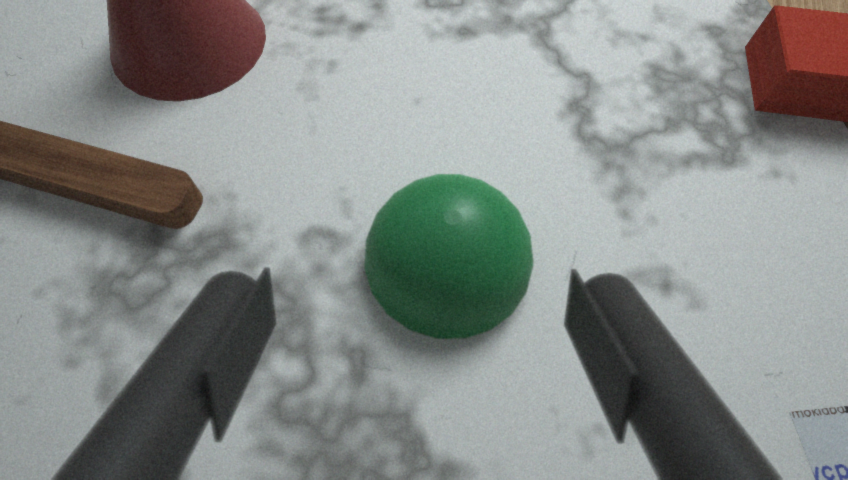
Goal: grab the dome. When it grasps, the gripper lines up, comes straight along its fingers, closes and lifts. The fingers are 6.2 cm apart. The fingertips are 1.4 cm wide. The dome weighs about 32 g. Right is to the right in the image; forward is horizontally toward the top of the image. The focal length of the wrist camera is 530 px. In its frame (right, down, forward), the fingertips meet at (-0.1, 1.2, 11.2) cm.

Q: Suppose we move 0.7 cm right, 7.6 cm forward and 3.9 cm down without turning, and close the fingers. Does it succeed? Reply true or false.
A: false

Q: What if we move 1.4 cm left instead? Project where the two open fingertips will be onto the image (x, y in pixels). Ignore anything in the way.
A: (208, 295) and (503, 297)

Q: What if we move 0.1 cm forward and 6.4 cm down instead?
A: (323, 364) and (516, 365)

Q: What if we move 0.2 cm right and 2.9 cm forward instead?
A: (297, 178) and (560, 180)

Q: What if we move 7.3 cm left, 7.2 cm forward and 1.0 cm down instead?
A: (58, 71) and (274, 72)
